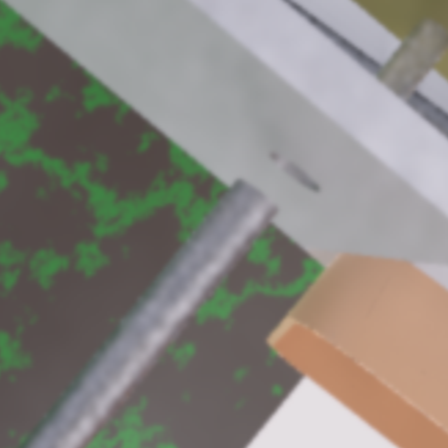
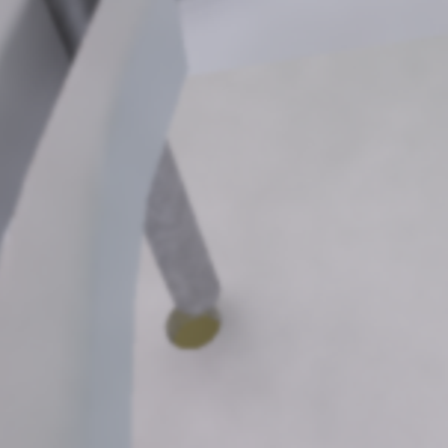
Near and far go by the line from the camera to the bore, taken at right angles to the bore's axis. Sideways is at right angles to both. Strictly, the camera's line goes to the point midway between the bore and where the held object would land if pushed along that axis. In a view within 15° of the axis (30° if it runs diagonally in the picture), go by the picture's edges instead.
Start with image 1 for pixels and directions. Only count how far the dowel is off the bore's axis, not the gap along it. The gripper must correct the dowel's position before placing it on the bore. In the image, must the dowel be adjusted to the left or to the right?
To the right
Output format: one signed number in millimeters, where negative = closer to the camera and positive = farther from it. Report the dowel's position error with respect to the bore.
1.6
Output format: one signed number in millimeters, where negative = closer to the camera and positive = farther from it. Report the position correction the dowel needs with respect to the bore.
-1.6
